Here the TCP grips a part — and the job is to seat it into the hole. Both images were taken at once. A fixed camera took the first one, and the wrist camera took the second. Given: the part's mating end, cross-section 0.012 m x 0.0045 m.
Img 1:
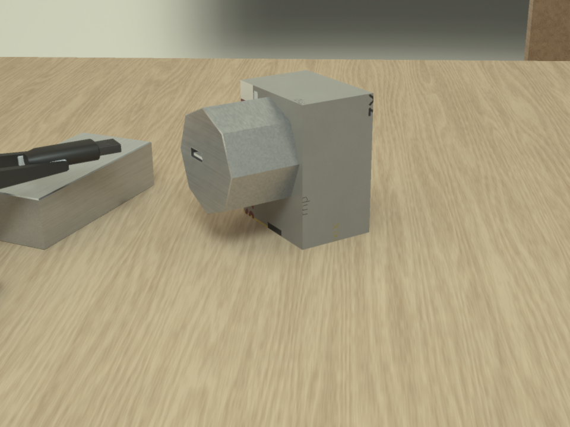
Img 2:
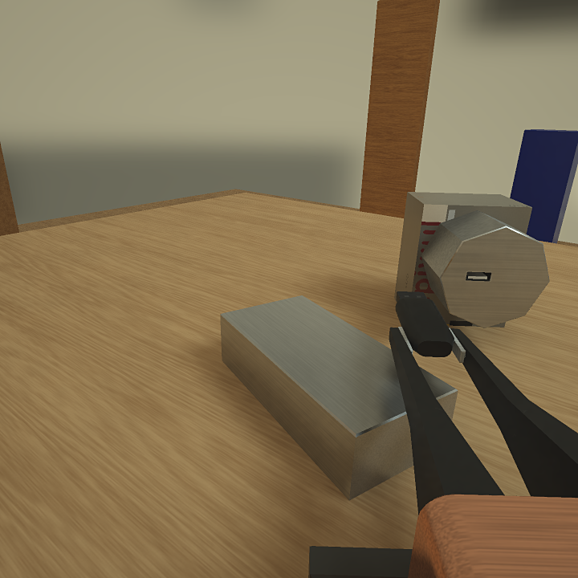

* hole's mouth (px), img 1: x=196, y=154
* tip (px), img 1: x=117, y=145
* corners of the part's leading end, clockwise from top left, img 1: x=113, y=138, x=120, y=143, x=121, y=152, x=113, y=146
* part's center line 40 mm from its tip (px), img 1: x=41, y=158
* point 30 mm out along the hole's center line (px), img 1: x=140, y=165
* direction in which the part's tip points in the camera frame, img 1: [0.87, -0.20, 0.45]
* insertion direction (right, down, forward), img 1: [0.85, -0.20, 0.49]
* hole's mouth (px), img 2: x=478, y=276
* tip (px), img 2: x=409, y=296
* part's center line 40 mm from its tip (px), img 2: x=429, y=338
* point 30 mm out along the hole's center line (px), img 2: x=503, y=300
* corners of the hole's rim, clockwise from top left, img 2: x=467, y=271, x=491, y=272, x=489, y=281, x=465, y=280
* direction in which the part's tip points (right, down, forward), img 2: [0.07, -0.38, 0.92]
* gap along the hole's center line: 2.58 cm
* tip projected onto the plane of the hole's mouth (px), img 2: x=398, y=276
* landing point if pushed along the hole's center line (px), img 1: x=162, y=137
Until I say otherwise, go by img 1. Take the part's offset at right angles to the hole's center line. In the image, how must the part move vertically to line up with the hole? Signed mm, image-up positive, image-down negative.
-12.1 mm
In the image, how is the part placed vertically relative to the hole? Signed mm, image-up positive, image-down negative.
+12.1 mm
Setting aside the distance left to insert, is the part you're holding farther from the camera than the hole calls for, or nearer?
Farther
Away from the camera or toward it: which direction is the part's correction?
Toward the camera.
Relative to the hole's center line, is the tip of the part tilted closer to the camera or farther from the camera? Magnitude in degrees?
closer, 2.4°
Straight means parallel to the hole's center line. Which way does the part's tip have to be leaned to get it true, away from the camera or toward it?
Away
